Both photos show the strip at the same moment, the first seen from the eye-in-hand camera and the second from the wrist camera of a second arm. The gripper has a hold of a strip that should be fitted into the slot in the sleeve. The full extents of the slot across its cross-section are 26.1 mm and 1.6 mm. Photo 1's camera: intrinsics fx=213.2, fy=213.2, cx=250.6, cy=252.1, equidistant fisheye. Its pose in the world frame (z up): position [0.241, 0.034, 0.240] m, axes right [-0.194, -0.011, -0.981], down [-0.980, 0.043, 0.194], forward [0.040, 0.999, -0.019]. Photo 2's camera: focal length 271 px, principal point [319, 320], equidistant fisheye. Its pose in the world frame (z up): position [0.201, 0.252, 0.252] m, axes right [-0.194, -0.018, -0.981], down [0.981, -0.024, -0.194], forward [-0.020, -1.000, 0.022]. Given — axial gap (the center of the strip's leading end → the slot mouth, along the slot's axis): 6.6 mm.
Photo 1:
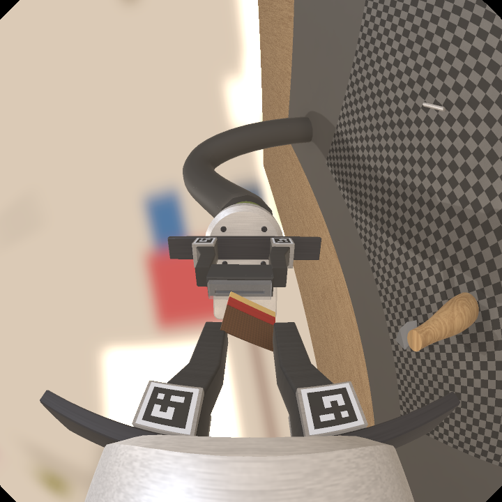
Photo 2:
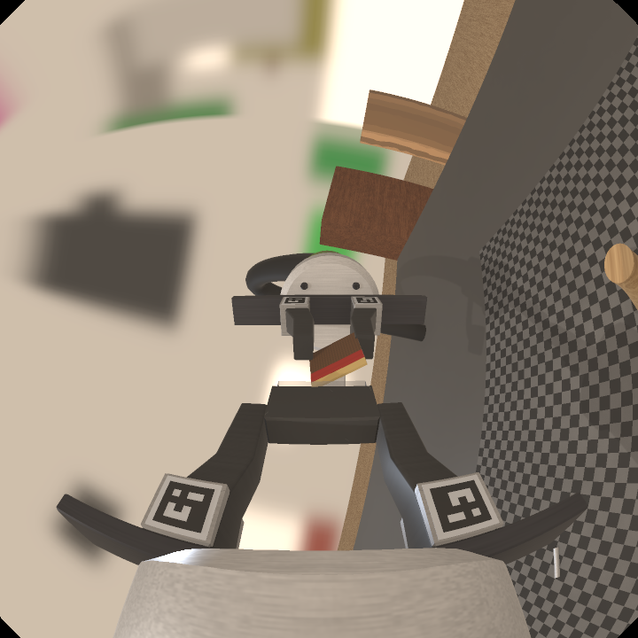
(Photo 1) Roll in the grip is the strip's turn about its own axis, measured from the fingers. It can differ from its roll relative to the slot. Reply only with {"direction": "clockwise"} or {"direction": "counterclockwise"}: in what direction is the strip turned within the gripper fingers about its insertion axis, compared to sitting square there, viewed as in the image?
{"direction": "clockwise"}
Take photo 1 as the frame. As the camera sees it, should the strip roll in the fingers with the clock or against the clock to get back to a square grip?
against the clock
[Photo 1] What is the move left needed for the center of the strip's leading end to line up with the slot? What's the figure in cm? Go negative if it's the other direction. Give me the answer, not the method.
0.7
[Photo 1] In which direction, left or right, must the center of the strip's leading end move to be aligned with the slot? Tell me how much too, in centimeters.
left, 0.7 cm
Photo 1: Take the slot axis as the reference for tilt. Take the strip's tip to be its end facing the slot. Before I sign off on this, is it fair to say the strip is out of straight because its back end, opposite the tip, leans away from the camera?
Yes
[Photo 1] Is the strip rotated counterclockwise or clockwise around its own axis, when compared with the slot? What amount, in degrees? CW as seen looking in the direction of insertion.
clockwise, 28°
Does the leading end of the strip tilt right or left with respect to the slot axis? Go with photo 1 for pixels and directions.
right
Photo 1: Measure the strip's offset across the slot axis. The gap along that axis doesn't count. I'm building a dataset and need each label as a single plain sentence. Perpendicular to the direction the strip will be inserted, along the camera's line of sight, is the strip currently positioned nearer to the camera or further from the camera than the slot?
It is positioned further from the camera.
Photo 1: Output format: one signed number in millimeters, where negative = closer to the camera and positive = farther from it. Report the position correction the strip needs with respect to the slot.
-2
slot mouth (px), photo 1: [239, 292]
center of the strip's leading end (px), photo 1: [253, 302]
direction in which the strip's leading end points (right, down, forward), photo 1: [0.09, -0.44, 0.89]
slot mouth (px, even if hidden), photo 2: [321, 391]
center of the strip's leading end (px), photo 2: [339, 377]
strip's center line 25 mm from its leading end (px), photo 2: [332, 344]
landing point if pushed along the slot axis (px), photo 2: [340, 386]
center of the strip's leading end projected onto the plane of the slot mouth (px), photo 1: [253, 296]
